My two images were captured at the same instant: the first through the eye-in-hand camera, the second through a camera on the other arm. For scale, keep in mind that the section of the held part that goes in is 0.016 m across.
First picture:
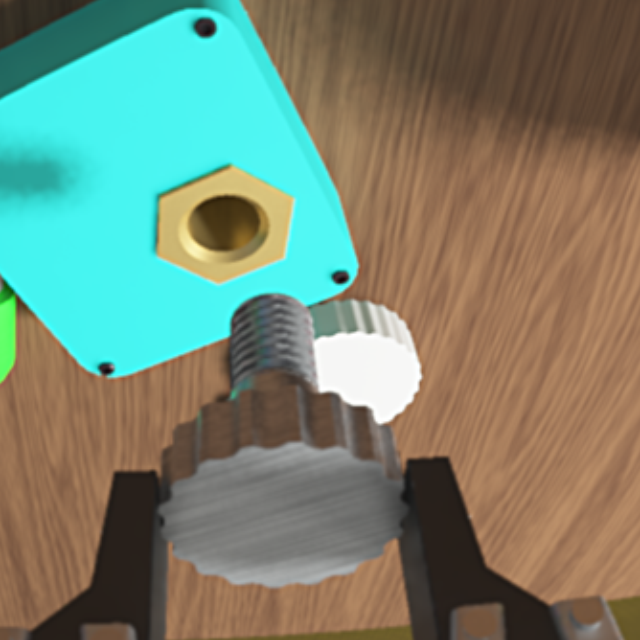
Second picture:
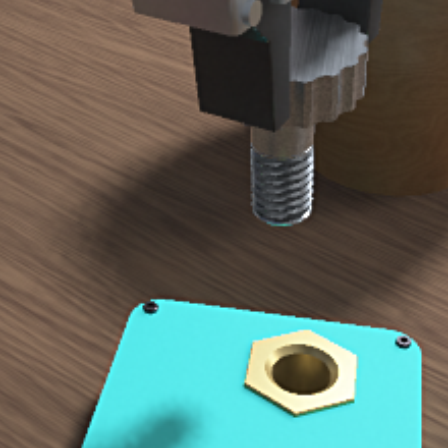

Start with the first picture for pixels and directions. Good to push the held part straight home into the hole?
Not yet. Tilt the held part's back end 4 deg right and 3 deg away from the camera, pivoting on its leading end. Move the held part 6.8 mm left and 14.1 mm away from the camera. Then slide it straight in.
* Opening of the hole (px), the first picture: [224, 229]
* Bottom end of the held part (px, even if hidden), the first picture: [270, 321]
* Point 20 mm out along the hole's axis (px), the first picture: [231, 287]
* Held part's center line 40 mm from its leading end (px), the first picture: [282, 494]
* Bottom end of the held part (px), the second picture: [281, 209]
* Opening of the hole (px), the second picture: [302, 368]
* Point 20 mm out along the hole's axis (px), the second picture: [309, 316]
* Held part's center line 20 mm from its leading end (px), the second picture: [282, 142]
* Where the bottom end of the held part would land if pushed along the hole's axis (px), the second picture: [268, 338]
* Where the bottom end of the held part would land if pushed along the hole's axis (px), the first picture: [247, 177]

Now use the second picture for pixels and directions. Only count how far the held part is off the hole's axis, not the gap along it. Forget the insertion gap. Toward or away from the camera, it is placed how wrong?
Too far away from the camera

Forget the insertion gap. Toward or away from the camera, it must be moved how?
Toward the camera

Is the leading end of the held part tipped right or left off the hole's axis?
Right

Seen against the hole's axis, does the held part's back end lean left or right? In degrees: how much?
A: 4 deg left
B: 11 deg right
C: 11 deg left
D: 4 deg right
A
